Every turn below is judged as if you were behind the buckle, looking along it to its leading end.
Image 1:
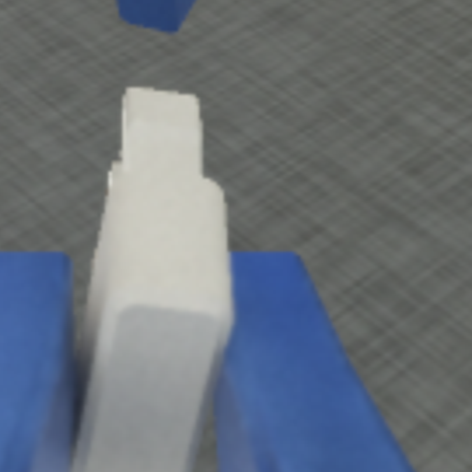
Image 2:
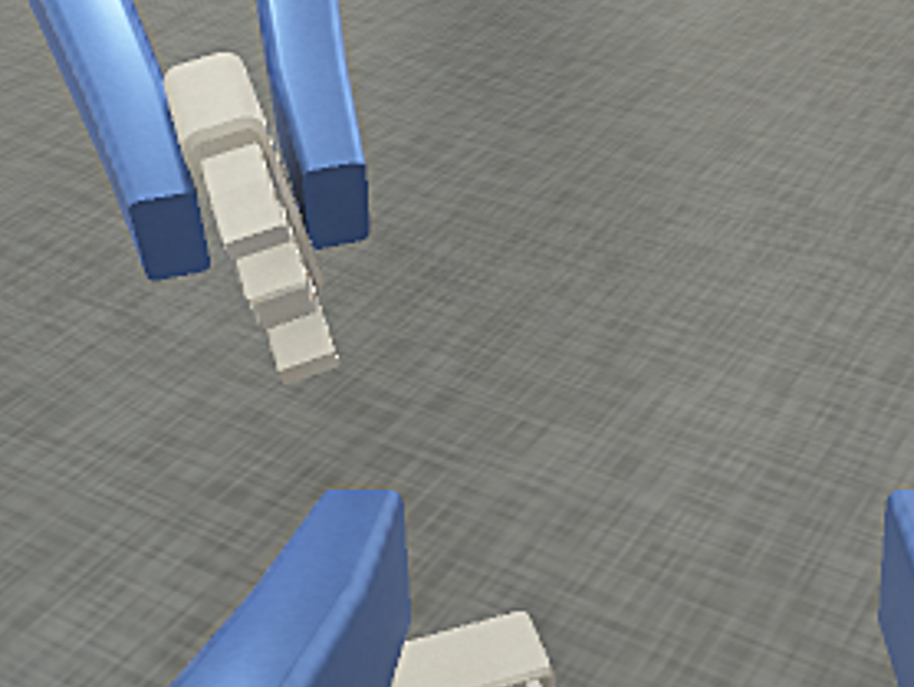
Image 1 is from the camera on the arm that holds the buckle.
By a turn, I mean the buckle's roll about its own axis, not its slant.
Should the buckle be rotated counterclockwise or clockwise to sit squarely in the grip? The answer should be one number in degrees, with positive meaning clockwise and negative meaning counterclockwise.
-10

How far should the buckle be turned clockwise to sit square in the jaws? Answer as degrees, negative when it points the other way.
-10
